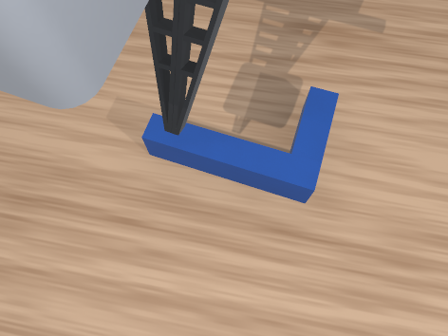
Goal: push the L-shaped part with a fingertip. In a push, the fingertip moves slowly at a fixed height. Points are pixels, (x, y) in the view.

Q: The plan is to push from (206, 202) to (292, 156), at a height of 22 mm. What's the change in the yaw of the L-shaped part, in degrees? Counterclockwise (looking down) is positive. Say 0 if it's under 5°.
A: 14
